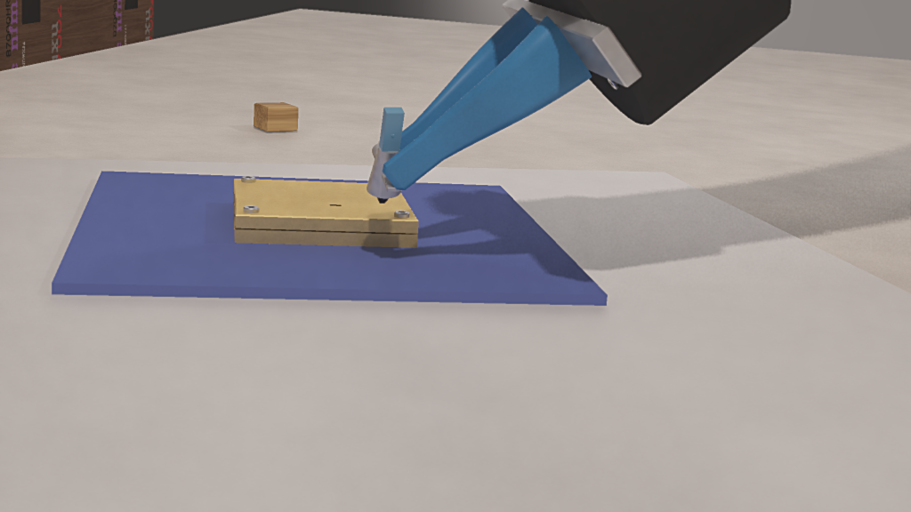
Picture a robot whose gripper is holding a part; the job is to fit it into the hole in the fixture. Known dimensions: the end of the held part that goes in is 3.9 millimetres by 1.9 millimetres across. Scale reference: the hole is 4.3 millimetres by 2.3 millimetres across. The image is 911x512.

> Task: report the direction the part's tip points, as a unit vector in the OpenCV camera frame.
[-0.14, 0.81, 0.56]
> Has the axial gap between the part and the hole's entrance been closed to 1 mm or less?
no
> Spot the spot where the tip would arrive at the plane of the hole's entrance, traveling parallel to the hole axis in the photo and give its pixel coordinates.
(380, 230)
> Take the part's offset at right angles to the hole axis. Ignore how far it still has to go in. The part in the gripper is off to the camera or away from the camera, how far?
To the camera, 36 mm.
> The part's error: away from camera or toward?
Toward the camera.
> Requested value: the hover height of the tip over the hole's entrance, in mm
10
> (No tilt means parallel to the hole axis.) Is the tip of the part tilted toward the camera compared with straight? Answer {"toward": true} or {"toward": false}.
{"toward": false}
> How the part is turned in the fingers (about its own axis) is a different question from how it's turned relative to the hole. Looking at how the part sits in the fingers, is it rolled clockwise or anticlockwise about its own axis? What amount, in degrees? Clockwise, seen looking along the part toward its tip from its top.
Can't tell exactly from this view: probably between 1.0 deg anticlockwise and 42.0 deg anticlockwise. I'd look again from closer, or from another side.
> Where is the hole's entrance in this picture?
(335, 205)
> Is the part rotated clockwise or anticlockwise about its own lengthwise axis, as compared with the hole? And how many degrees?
Hard to tell from this view: somewhere between 25.0 deg clockwise and 16.0 deg anticlockwise. A closer look or another angle would help.
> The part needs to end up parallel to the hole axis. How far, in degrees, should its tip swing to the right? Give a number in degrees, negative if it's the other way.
3.1
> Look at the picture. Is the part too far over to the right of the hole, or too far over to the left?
right
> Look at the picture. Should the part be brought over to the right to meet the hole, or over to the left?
left
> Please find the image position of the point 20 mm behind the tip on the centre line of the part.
(388, 153)
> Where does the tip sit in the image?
(381, 202)
